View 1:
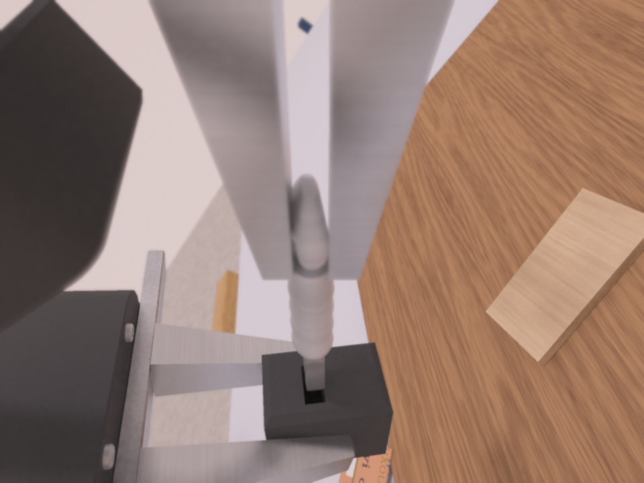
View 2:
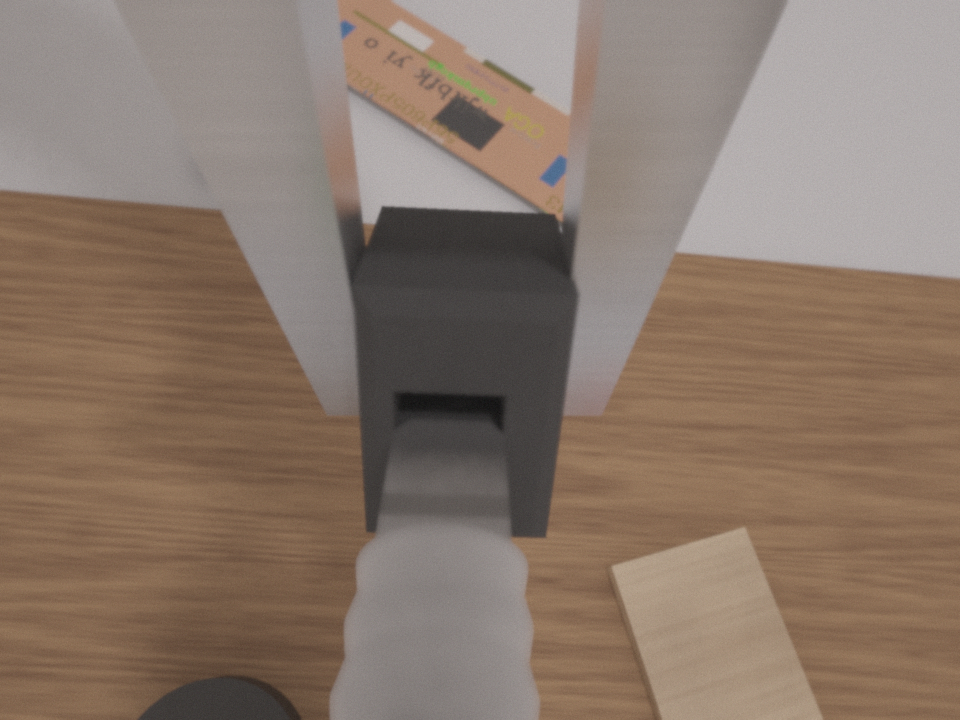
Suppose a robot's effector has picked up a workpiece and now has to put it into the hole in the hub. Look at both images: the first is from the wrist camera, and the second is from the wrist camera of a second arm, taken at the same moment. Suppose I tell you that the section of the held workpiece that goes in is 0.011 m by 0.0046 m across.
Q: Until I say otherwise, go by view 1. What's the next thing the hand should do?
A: It's lined up and straight, so guide it straight in.
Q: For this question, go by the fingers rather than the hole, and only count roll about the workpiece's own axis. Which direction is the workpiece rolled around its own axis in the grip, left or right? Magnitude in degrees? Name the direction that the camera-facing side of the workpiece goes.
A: 7.4 deg right
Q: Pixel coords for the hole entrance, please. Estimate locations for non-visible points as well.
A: x=313, y=383
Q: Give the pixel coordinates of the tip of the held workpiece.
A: x=313, y=376
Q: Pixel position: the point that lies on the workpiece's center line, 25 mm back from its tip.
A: x=311, y=316
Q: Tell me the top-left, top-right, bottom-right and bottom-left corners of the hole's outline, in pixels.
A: x=300, y=365, x=320, y=363, x=326, y=402, x=304, y=404
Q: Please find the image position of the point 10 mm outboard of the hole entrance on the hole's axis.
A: x=312, y=362
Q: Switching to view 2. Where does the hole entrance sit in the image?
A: x=449, y=415
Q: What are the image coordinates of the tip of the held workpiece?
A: x=449, y=433
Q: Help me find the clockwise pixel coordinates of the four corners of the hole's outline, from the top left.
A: x=392, y=391, x=506, y=395, x=503, y=438, x=393, y=434
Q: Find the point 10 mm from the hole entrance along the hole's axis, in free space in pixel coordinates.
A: x=445, y=476
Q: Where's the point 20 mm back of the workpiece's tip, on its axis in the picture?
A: x=441, y=587
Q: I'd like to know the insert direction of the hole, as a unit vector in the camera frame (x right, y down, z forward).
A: [-0.01, -0.52, 0.85]
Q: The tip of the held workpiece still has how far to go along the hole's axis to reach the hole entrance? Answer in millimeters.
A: 3.0 mm
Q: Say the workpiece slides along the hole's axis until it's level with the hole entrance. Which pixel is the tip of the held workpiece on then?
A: x=450, y=416
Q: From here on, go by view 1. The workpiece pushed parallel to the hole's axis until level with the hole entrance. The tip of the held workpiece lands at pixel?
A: x=313, y=382
